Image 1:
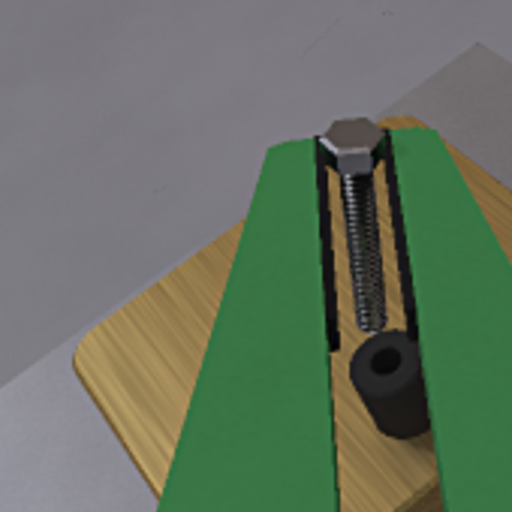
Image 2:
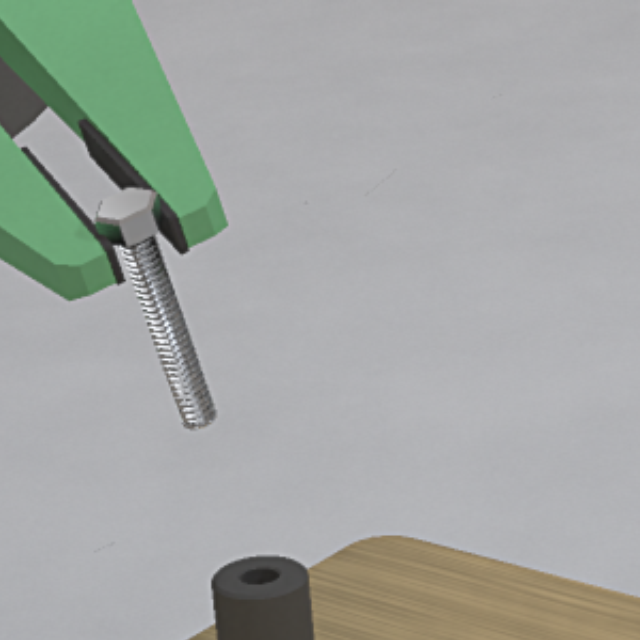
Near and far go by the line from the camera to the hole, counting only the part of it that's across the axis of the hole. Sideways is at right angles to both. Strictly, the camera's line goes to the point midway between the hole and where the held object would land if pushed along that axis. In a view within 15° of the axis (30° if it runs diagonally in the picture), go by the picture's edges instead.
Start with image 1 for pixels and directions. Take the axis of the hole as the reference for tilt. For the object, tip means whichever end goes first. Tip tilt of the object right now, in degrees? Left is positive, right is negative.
+15.1°
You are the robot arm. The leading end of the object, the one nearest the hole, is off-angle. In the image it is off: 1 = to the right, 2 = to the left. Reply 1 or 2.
2
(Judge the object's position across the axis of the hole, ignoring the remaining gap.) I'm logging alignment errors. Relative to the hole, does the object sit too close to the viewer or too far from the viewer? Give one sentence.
It sits too close to the viewer.
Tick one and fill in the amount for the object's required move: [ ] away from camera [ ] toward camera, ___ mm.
Away from camera, 7.6 mm
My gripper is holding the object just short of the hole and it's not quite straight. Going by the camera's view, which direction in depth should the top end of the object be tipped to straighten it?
Toward the camera
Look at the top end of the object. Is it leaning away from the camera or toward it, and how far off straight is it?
Away from the camera, 2.8 degrees
